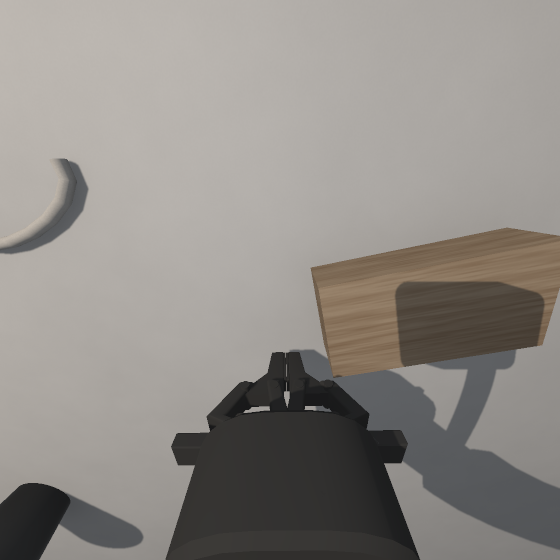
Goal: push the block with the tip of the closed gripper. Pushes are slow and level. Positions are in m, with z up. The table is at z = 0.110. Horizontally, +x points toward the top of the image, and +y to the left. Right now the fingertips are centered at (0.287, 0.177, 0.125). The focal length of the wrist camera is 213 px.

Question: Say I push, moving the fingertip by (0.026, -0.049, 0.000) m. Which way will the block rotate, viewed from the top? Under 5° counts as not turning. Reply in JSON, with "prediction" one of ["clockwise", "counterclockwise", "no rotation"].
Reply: {"prediction": "no rotation"}

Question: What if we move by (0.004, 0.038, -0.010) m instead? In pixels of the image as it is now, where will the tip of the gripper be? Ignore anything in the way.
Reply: (230, 342)

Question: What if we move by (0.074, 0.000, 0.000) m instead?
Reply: (287, 244)

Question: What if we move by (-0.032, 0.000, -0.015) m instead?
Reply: (285, 376)

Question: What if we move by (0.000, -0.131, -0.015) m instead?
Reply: (471, 343)
